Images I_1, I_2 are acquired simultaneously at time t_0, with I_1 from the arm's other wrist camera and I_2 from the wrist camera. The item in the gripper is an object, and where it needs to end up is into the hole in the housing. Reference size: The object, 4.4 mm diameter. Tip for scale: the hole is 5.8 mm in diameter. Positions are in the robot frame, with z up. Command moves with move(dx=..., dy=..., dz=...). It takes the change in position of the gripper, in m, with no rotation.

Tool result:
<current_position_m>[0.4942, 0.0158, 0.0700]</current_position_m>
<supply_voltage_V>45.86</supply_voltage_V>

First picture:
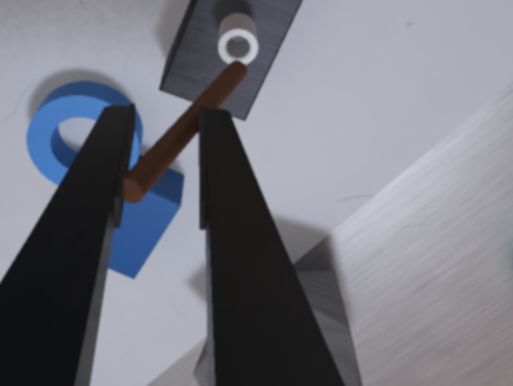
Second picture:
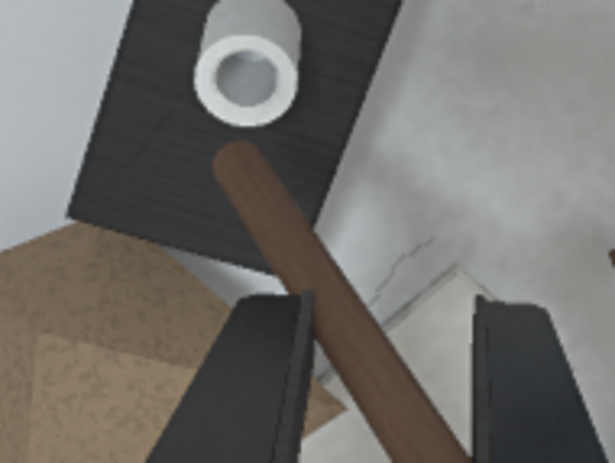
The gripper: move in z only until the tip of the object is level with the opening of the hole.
move(dx=0.0000, dy=0.0000, dz=-0.0148)
